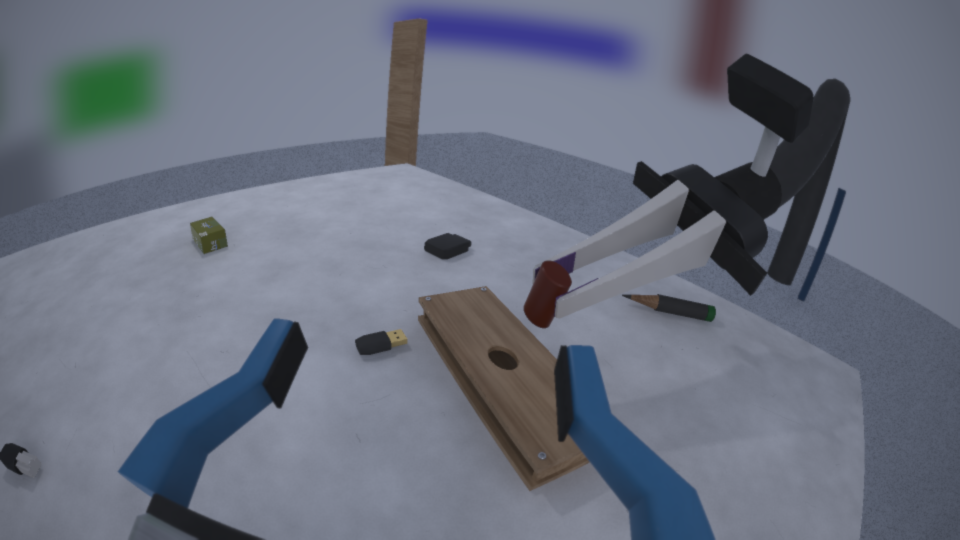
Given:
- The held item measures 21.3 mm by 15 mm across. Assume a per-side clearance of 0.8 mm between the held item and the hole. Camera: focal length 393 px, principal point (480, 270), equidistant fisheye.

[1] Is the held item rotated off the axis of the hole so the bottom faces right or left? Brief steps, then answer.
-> Bottom at (536, 315)
30 mm back along its center line: (554, 278)
If it were straight, that would be at (546, 270)
The difference has a component of 9.1 px right
At about 1.84 px/mm, that's 9.1 / 1.84 = 4.9 mm
Its top leans asin(4.9 / 30) = 9° that way, so its bottom points left
Final answer: Left
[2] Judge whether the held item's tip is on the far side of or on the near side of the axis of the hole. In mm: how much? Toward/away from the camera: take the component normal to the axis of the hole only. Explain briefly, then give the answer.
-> Bottom at (536, 315), hole at (503, 356)
Gap along the axis ≈ 25.7 mm
Pushed straight in, it lands at (529, 349)
Its miss has a component of 12.3 px to the far side
Scale that way ≈ 1.02 px/mm
Offset = 12.3 / 1.02 = 12.1 mm
Final answer: Far side, 12.1 mm
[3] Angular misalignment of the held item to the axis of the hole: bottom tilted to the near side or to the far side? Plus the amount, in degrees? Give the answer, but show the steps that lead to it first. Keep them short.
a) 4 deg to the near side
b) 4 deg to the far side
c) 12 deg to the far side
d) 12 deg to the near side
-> Bottom at (536, 315)
30 mm back along its center line: (554, 278)
If it were straight, that would be at (546, 270)
The difference has a component of 5.1 px to the near side
At about 0.83 px/mm, that's 5.1 / 0.83 = 6.1 mm
Its top leans asin(6.1 / 30) = 12° that way, so its bottom points to the far side
Final answer: c
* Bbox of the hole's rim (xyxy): [488, 345, 518, 369]
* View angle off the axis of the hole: 50 deg
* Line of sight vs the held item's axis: 47 deg
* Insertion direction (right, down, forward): [-0.11, 0.88, 0.46]
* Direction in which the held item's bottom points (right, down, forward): [-0.22, 0.73, 0.65]
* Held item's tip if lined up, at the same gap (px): (509, 322)
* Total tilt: 15 deg
